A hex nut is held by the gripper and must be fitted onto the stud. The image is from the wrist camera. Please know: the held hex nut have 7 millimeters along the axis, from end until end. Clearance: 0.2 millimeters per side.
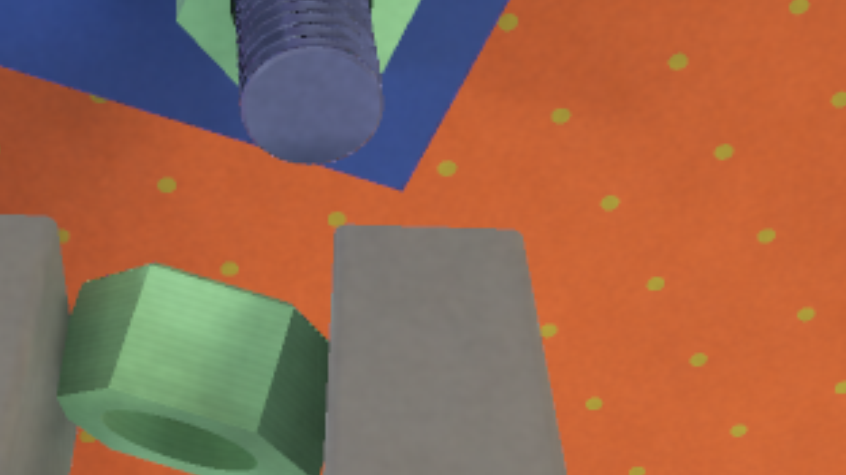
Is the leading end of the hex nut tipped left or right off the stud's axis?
Right

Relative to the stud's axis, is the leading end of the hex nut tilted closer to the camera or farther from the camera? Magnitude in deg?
Closer, 30°

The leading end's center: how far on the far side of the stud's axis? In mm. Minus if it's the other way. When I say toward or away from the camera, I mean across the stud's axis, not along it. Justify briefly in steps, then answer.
Leading end at [217, 318], stud at [312, 109]
Gap along the axis ≈ 6.9 mm
Pushed straight on, it lands at [216, 237]
Its miss has a component of 121.6 px farther from the camera
Scale that way ≈ 14.75 px/mm
Offset = 121.6 / 14.75 = 8.2 mm
So: 8.2

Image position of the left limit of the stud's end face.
[240, 113]

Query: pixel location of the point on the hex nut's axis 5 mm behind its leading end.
[189, 408]

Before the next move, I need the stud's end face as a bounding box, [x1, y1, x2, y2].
[240, 48, 383, 167]

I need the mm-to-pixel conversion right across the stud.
18.7

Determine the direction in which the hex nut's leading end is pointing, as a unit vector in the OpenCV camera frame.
[0.27, -0.87, 0.42]

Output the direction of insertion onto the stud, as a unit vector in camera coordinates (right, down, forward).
[-0.06, -0.56, 0.83]

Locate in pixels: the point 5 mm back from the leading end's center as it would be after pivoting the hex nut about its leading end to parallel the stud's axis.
[219, 384]

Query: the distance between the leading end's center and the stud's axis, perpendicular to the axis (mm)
10.0 mm
